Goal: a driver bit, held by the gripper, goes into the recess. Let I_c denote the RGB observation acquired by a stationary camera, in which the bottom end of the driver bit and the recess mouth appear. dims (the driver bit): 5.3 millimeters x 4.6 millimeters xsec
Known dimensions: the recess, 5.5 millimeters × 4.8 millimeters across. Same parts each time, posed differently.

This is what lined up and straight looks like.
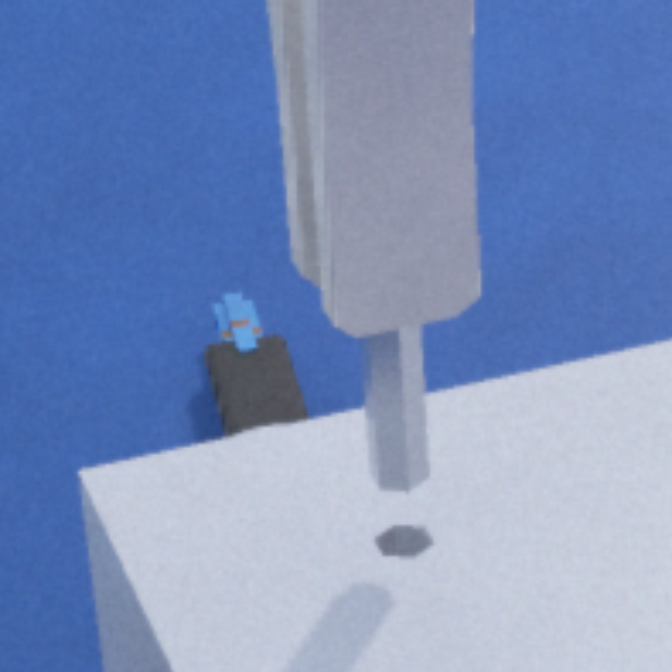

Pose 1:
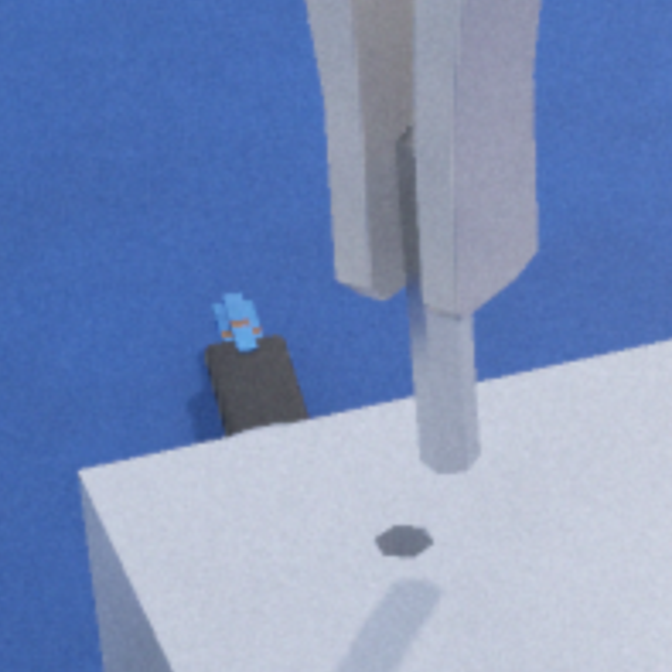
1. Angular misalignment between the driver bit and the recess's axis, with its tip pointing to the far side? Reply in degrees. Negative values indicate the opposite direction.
+2

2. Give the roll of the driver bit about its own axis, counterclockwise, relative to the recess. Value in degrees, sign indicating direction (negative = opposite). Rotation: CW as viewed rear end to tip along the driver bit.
+16

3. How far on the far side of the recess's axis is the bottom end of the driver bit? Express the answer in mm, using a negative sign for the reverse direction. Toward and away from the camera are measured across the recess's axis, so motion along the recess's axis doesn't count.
+1
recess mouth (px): (404, 541)
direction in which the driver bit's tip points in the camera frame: [0.02, 0.80, 0.59]
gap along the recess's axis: 7 mm

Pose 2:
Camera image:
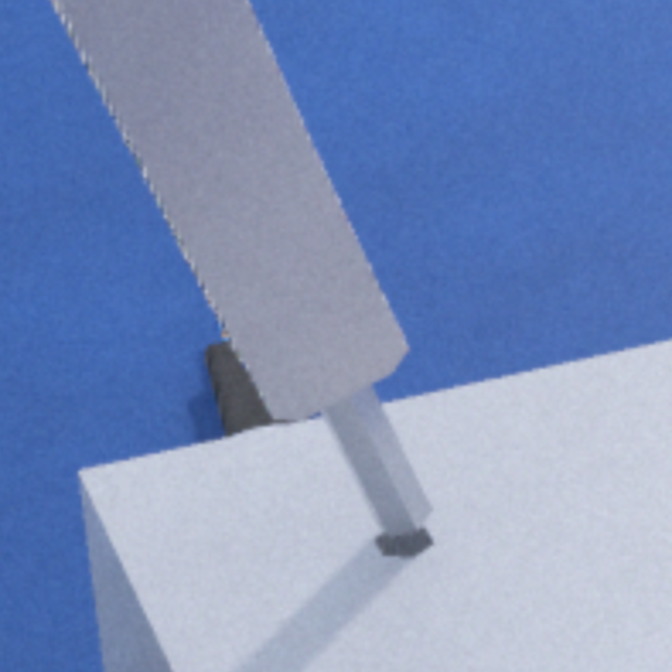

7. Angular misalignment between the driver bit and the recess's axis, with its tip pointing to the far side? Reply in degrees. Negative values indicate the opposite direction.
+6

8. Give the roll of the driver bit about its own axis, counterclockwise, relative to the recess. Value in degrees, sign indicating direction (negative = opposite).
+7

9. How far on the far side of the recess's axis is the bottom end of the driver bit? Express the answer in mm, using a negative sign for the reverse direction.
+1
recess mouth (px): (404, 541)
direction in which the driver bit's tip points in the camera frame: [0.30, 0.71, 0.63]
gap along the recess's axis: 1 mm

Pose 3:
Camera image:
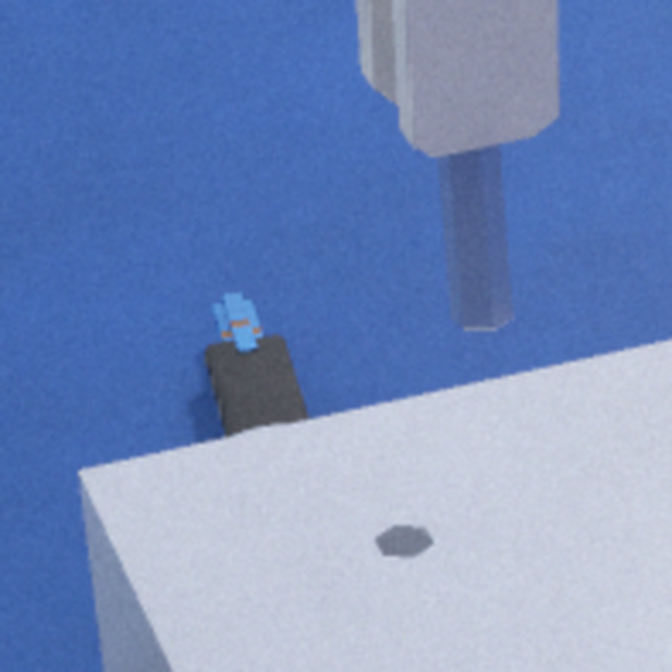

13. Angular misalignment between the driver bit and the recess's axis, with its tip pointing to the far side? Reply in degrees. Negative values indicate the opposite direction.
-7

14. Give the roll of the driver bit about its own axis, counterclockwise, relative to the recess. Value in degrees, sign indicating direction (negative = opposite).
+4

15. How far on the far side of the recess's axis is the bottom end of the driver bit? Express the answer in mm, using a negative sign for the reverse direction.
+1
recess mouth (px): (404, 541)
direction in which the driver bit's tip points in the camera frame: [0.05, 0.89, 0.46]
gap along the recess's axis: 21 mm

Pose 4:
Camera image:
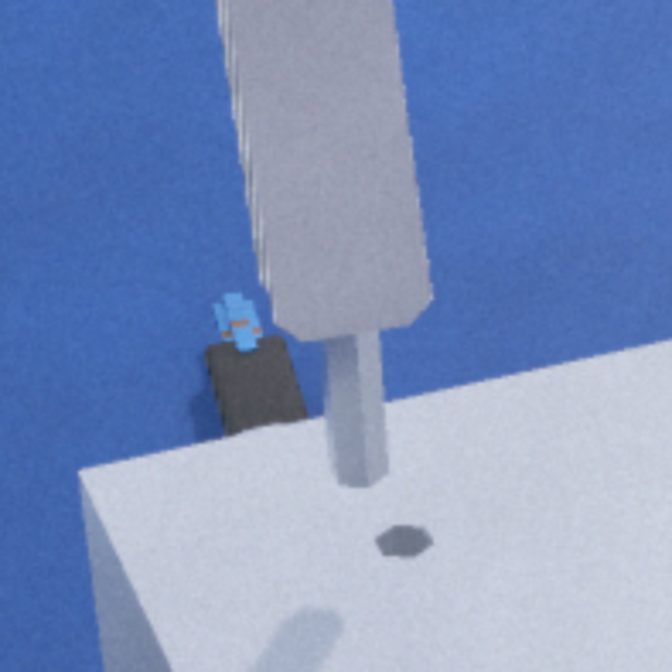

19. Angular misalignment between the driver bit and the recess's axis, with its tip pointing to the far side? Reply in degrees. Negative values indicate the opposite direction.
+6

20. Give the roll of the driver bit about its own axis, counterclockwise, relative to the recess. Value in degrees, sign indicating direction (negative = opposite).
-1

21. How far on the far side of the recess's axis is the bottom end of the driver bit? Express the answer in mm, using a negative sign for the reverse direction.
-1
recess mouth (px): (404, 541)
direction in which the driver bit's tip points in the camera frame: [0.00, 0.77, 0.64]
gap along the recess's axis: 8 mm

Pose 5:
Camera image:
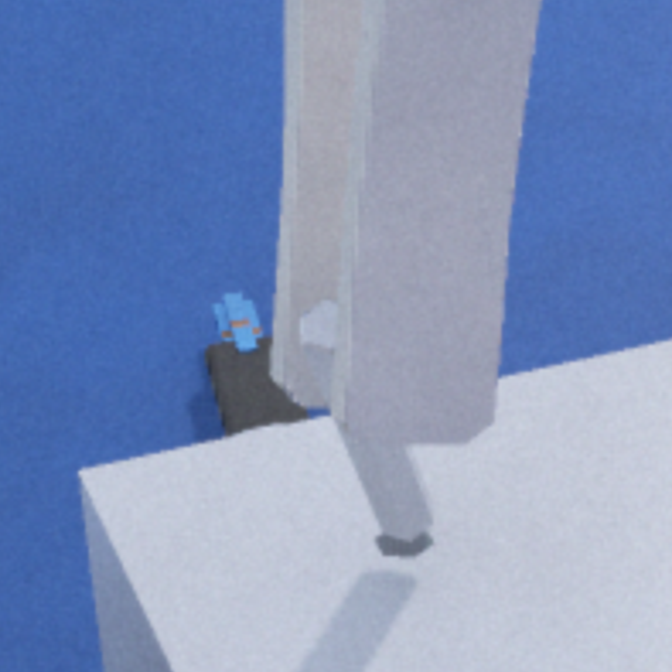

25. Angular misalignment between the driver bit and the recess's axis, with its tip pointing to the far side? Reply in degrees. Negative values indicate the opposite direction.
+27

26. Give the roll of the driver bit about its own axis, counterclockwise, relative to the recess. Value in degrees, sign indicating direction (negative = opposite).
-16

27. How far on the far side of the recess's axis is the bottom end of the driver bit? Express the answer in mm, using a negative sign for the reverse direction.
-1
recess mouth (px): (404, 541)
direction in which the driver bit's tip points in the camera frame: [0.12, 0.47, 0.87]
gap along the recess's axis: 3 mm

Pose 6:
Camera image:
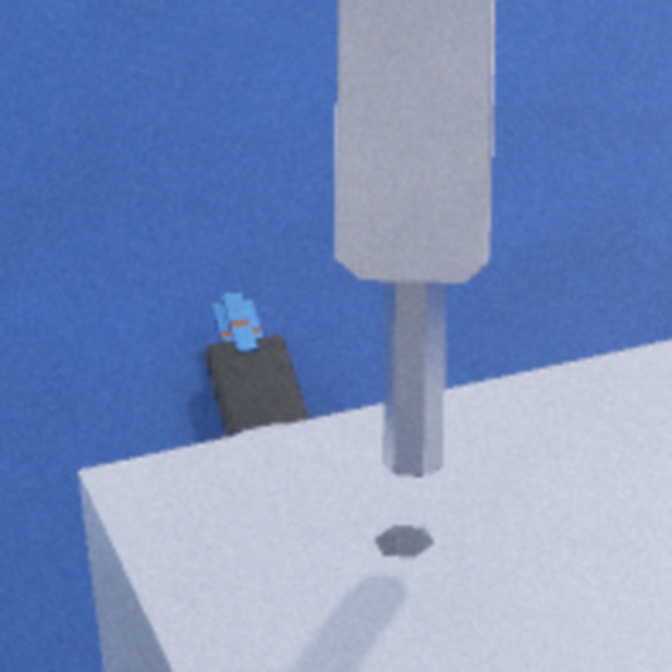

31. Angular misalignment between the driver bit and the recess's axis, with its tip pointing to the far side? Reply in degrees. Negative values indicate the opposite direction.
-15

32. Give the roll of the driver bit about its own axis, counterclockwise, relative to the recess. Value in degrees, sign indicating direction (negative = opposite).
+2

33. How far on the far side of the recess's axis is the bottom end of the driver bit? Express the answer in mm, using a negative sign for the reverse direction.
+1
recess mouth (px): (404, 541)
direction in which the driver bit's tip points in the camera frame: [-0.04, 0.95, 0.32]
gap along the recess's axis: 7 mm

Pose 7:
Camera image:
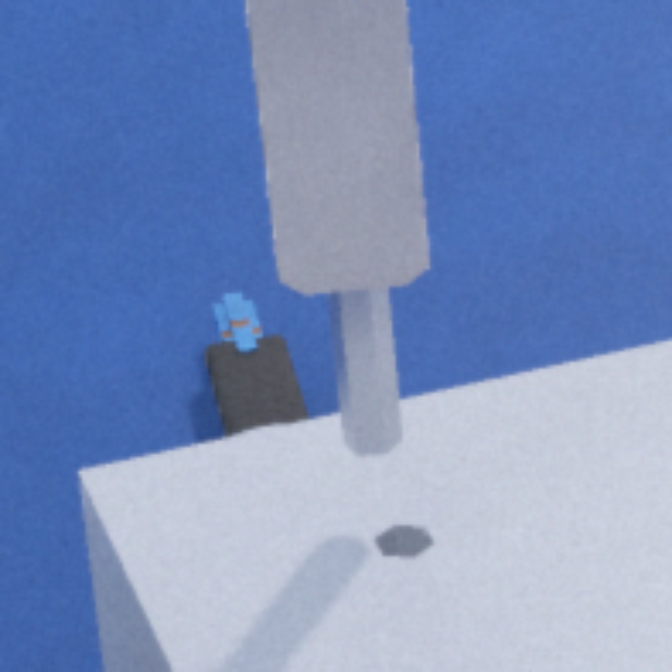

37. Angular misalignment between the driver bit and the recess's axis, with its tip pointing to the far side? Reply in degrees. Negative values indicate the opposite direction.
-2

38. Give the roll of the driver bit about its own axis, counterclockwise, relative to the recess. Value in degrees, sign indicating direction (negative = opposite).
+8

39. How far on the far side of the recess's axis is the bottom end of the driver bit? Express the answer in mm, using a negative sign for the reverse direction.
+7
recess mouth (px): (404, 541)
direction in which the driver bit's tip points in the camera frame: [0.04, 0.85, 0.53]
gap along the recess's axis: 6 mm
